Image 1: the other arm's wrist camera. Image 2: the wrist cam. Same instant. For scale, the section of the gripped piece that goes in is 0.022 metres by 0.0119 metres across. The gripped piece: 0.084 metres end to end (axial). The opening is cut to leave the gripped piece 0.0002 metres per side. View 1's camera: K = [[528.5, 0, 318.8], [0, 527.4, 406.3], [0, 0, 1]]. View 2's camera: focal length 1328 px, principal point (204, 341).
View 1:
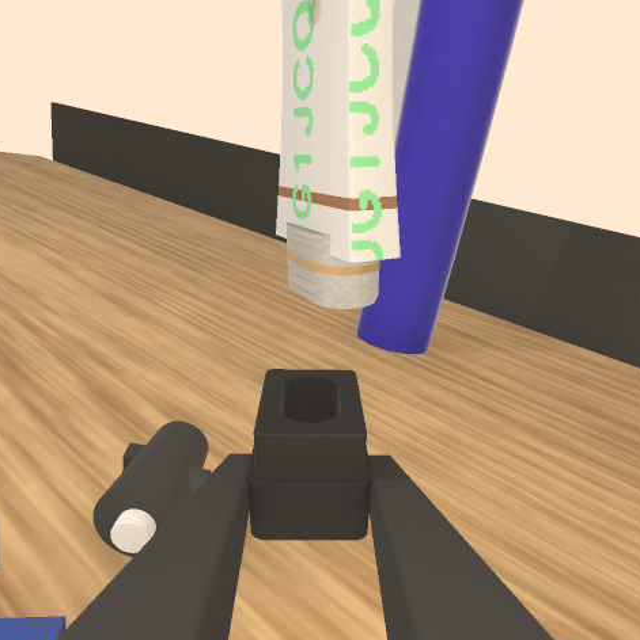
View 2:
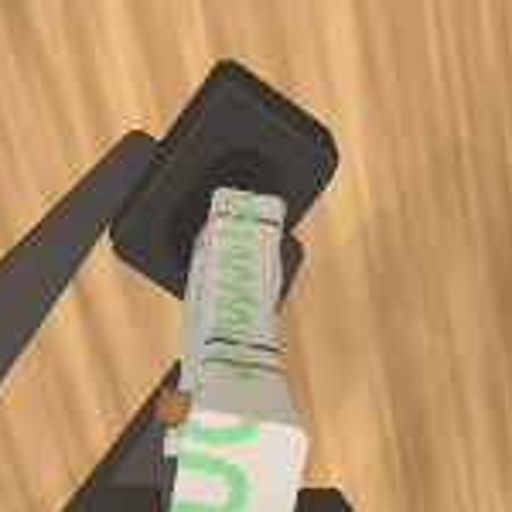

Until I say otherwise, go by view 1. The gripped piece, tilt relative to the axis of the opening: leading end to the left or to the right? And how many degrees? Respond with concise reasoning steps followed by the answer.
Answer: Leading end at (331, 293)
30 mm back along its center line: (332, 109)
If it were straight, that would be at (336, 109)
The difference has a component of 4.3 px to the left
At about 6.22 px/mm, that's 4.3 / 6.22 = 0.7 mm
Its back end leans asin(0.7 / 30) = 1° that way, so its leading end points to the right
Answer: right, 1°
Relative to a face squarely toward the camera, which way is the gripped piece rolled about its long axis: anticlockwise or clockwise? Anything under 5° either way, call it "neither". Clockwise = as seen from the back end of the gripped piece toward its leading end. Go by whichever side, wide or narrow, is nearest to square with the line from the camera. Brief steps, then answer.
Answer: Across its leading end, its midline runs from (303, 297) to (357, 290)
Square to the camera, that would run from (300, 293) to (361, 293)
So it's rolled about 27° anticlockwise
Answer: anticlockwise
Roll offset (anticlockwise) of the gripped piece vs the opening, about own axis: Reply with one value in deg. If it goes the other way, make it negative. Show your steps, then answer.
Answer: Across its leading end, its midline runs from (303, 297) to (357, 290)
Matched to the opening, that would run from (300, 293) to (361, 293)
So it's rolled about 26° anticlockwise
Answer: 26
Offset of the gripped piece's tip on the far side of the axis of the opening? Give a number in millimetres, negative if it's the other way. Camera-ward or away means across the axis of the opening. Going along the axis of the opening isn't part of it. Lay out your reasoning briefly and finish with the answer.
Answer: View 1: leading end at (331, 293), opening at (310, 397)
View 2: leading end at (230, 286), opening at (222, 212)
Let g be the gap along the axis, d the offset away from view 1's camera, and s the offset to the right in view 1
s ≈ 3.6 mm
In view 1 it looks 19.5 mm out along the axis: 0.9 g + 0.44 d - 0.01 s = 19.5
In view 2 it looks 10.3 mm out along the axis: 0.26 g - 0.78 d + 0.57 s = 10.3
Solving: g = 23.1 mm, d = -2.9 mm
Answer: -2.9
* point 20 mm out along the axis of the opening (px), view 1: (311, 305)
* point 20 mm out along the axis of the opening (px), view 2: (222, 249)
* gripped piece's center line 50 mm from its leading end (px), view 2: (222, 429)
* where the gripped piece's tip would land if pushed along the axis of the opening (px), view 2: (229, 240)
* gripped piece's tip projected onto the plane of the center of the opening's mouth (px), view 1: (328, 404)
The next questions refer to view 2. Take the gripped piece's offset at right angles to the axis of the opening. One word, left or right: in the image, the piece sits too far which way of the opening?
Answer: right
